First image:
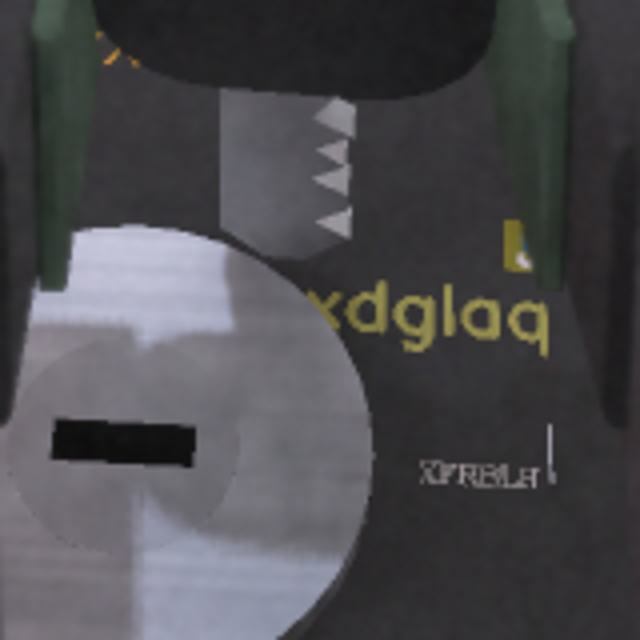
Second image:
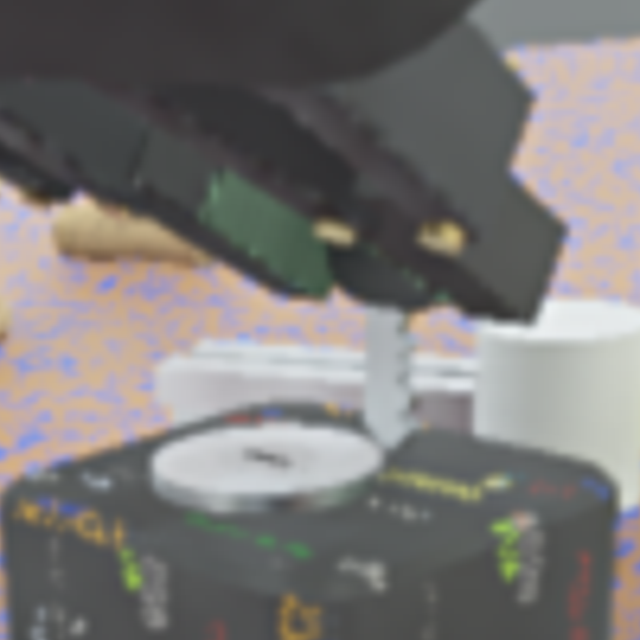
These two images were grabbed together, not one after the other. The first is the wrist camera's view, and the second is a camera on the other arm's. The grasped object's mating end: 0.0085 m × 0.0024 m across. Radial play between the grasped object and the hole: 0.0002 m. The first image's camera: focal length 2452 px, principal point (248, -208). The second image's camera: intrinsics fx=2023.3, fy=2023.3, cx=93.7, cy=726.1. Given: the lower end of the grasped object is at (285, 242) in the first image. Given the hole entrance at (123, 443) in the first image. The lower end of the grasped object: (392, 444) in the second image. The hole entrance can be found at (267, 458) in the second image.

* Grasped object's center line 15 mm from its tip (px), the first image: (289, 108)
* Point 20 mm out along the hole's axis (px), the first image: (118, 280)
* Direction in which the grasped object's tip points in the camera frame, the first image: [-0.01, 0.69, 0.73]
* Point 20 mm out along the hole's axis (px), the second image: (263, 313)
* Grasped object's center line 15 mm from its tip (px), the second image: (393, 336)
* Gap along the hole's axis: 0.2 mm
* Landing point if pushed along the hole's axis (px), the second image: (392, 445)
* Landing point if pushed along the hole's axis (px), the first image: (285, 244)

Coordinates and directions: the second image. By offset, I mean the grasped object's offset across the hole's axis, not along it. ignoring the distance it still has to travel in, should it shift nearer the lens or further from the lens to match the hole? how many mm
nearer the lens, 4.3 mm

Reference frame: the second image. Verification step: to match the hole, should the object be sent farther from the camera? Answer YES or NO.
NO

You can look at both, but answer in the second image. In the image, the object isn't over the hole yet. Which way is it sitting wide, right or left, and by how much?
Right, 17.1 mm

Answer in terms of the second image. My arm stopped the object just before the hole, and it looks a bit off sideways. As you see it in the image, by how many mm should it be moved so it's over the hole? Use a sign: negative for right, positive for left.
+17.1 mm

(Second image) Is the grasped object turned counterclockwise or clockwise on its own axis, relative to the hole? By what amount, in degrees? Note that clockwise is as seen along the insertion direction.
Clockwise, 3°

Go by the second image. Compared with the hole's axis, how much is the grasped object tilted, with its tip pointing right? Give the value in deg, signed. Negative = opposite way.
-1

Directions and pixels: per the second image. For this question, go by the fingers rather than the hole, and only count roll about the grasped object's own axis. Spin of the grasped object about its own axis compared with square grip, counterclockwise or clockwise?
Clockwise

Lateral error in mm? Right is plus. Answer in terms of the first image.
10.2 mm
